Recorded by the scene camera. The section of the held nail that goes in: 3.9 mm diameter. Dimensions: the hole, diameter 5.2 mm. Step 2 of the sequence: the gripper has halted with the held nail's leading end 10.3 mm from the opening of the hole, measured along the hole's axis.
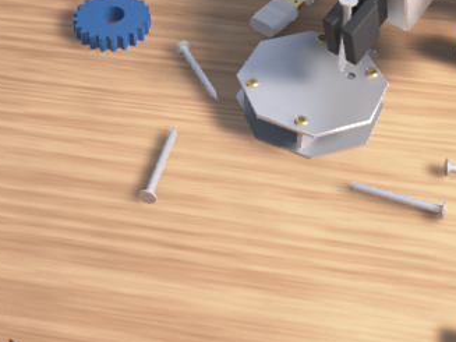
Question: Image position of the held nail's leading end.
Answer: [341, 71]
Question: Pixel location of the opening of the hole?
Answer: [350, 75]
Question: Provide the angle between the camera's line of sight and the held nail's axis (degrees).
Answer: 47 degrees
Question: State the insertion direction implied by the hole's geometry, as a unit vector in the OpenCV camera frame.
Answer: [-0.01, 0.77, 0.64]
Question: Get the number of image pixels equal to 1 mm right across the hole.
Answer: 2.0
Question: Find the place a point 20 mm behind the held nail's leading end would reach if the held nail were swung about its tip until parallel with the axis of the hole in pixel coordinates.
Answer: [345, 41]
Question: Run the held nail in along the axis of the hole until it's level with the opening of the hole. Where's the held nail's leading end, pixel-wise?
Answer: [339, 86]
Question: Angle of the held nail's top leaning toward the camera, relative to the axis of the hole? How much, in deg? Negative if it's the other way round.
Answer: 1
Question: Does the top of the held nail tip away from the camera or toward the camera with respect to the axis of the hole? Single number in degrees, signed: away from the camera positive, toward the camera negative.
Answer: -1
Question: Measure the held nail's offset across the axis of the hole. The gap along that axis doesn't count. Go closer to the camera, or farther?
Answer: Farther.
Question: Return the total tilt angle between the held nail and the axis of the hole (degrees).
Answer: 2 degrees
